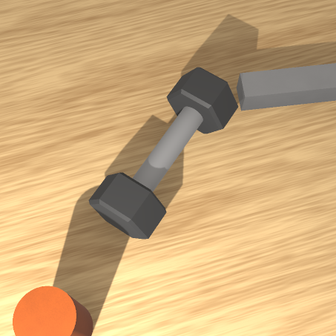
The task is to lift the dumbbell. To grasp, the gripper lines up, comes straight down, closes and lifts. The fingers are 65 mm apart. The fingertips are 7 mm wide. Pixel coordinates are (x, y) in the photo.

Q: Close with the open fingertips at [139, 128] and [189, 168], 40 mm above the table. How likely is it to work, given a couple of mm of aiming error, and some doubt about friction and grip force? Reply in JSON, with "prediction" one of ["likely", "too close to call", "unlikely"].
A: {"prediction": "unlikely"}
